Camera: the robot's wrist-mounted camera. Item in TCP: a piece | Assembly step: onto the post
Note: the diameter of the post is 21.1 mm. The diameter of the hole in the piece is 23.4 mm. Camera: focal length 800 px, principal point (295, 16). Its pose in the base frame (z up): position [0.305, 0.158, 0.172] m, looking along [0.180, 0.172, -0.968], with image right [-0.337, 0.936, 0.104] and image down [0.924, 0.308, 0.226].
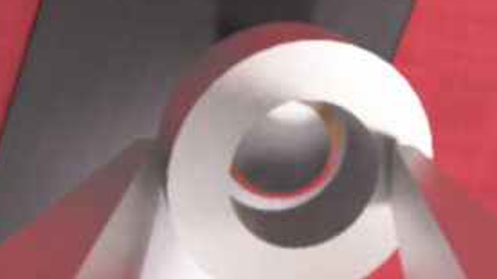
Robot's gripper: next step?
Tilt the piece's rear end 11° left, pivoting on its leading end. Shift the piece 3.3 mm away from the camera. Then guide it straight on.
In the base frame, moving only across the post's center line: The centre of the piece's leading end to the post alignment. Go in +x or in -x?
+x
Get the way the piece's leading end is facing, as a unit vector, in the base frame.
[0.09, -0.16, -0.98]
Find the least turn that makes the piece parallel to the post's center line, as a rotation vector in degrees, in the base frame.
[9, 5, 0]
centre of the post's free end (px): (282, 148)
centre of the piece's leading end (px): (280, 143)
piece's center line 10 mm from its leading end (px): (297, 165)
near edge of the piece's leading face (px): (254, 26)
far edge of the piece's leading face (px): (304, 251)
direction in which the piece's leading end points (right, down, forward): [-0.28, -0.19, 0.94]
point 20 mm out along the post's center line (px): (294, 200)
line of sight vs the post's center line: 23°
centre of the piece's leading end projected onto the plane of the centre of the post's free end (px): (277, 131)
